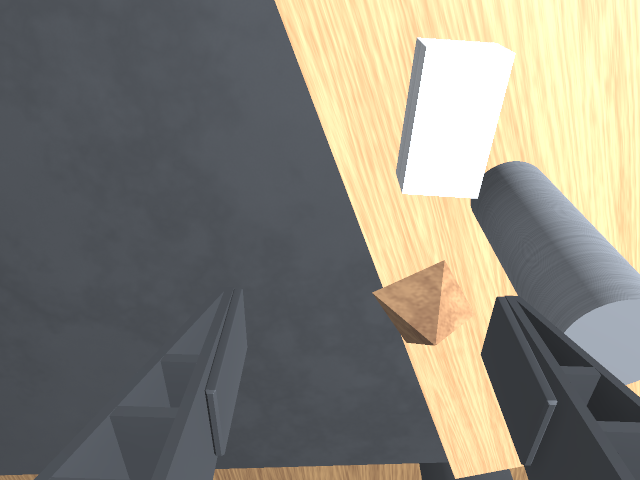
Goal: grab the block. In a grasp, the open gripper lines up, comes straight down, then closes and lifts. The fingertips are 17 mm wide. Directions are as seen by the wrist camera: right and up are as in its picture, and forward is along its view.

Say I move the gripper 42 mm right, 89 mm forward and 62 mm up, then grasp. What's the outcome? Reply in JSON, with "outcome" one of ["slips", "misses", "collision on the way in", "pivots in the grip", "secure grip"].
{"outcome": "misses"}

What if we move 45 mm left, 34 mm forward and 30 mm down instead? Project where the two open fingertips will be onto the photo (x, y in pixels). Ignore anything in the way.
(110, 402) and (292, 407)

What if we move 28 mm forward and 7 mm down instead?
(261, 327) and (451, 332)
